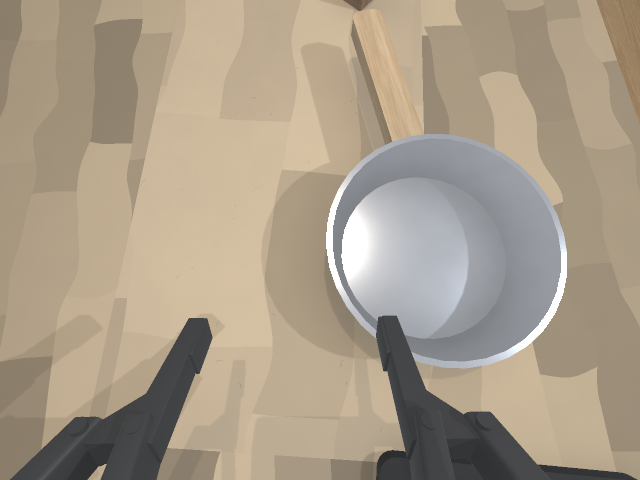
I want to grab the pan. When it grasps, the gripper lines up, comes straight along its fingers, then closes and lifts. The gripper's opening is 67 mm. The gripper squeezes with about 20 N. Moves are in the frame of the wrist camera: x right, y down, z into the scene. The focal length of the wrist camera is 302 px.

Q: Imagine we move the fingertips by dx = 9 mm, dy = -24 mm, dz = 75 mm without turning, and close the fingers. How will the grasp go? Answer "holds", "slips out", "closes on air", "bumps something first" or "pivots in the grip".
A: pivots in the grip

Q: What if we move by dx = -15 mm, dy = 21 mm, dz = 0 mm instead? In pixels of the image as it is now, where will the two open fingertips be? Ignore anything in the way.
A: (172, 379) and (338, 377)

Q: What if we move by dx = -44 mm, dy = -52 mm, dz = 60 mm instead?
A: (173, 211) and (284, 210)

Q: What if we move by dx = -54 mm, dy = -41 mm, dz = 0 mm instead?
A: (75, 224) and (242, 223)

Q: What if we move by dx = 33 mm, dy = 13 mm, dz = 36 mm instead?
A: (298, 332) and (427, 331)

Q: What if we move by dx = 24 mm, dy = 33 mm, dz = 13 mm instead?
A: (274, 393) and (424, 391)

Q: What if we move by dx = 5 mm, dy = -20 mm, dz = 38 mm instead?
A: (246, 269) and (372, 268)

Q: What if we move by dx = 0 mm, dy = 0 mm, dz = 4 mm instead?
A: (214, 324) and (374, 322)
